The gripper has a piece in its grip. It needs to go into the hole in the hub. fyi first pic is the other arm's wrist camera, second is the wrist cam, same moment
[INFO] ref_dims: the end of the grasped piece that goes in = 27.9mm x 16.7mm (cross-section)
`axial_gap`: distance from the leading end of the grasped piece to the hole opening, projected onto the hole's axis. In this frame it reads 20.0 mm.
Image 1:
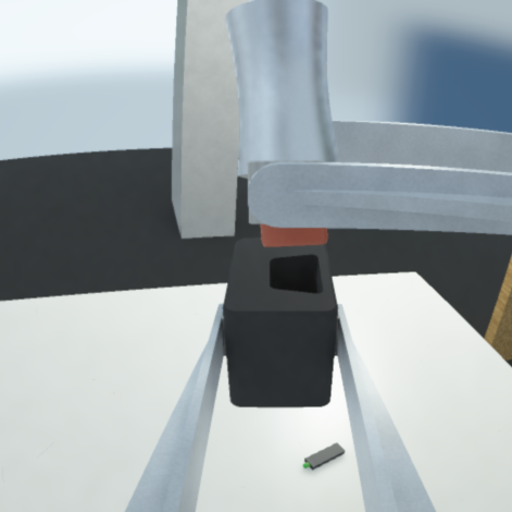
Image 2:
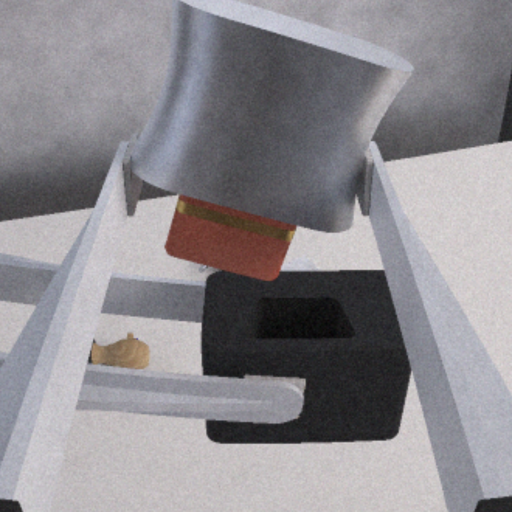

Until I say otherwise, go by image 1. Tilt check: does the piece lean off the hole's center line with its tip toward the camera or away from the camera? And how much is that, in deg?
Toward, 17°

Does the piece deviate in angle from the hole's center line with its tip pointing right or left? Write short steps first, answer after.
Tip at x=293, y=240
50 mm back along its center line: x=279, y=60
If it were straight, that would be at x=295, y=53
The difference has a component of 16.9 px left
At about 3.91 px/mm, that's 16.9 / 3.91 = 4.3 mm
Its rear end leans asin(4.3 / 50) = 5° that way, so its tip points right
Answer: Right

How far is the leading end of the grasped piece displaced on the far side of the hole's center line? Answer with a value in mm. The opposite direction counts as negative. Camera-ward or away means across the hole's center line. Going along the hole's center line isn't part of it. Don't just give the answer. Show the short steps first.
Image 1: tip at x=293, y=240, hole at x=295, y=272
Image 2: tip at x=220, y=252, hole at x=298, y=317
Let g be the gap along the axis, d the offset away from image 1's camera, and s the offset to the right in image 1
s ≈ -0.5 mm
In image 1 it looks 8.7 mm out along the axis: 0.89 g + 0.46 d = 8.7
In image 2 it looks -19.8 mm across the axis (right is positive): 1.0 d + 0.06 s = -19.8
Solving: g = 20.0 mm, d = -19.8 mm
Answer: -19.8

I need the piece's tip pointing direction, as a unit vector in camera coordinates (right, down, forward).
[0.08, 0.96, 0.26]

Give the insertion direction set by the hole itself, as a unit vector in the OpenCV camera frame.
[0.00, 0.85, 0.53]

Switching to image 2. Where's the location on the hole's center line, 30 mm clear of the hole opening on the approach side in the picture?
x=303, y=220

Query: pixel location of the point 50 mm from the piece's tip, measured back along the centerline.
x=284, y=61

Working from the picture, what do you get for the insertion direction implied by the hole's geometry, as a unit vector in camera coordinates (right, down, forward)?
[0.00, 0.90, 0.44]

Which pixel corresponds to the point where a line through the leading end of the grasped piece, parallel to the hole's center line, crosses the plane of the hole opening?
x=222, y=315

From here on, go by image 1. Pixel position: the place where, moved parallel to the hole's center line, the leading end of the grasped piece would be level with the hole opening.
x=293, y=303

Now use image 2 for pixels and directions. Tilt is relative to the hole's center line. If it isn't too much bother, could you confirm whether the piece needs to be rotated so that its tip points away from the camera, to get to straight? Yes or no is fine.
Yes

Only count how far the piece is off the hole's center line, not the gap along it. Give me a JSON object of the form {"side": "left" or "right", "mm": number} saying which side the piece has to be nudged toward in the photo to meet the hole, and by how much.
{"side": "right", "mm": 19.8}

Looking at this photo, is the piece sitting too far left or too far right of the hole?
It's sitting too far left.
